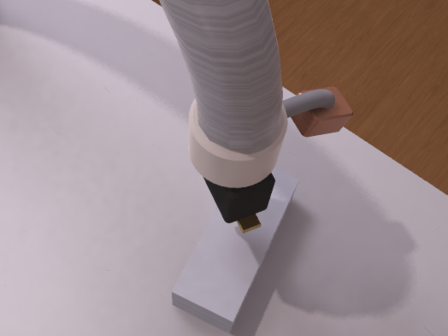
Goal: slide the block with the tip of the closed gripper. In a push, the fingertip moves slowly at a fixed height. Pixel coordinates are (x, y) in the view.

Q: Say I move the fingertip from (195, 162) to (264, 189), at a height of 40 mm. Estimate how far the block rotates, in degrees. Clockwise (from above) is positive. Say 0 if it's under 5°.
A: 22
